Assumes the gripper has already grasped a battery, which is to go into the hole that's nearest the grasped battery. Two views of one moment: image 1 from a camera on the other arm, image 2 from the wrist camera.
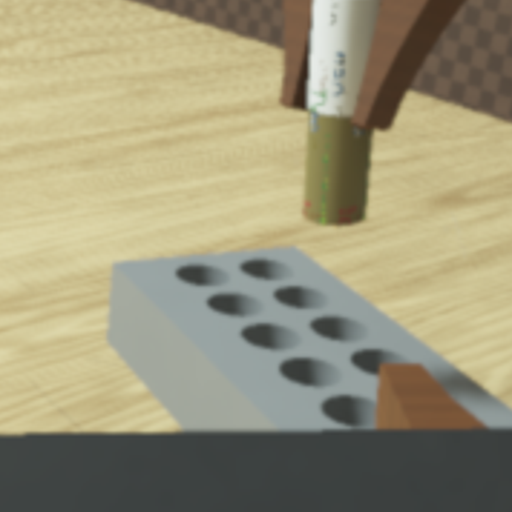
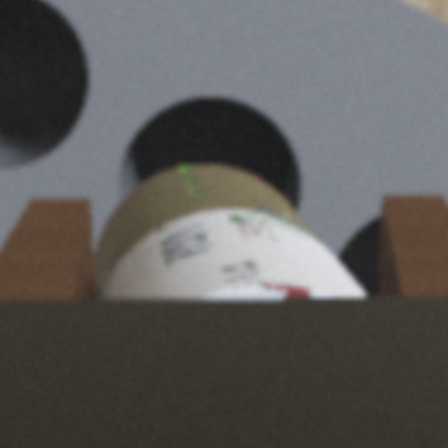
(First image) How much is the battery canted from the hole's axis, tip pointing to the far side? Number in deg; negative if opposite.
1
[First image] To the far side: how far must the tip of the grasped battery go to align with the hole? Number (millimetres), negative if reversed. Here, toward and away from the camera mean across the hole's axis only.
1
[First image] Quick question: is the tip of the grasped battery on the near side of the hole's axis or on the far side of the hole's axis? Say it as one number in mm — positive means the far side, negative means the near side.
-1
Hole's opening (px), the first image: [310, 371]
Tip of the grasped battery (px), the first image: [334, 216]
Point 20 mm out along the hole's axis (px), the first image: [323, 296]
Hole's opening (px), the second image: [209, 187]
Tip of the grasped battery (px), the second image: [203, 274]
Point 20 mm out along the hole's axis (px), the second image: [206, 230]
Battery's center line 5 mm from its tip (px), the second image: [207, 287]
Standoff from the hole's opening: 40 mm
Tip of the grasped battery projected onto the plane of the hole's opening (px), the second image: [210, 178]
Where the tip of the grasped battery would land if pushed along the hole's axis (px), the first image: [308, 372]
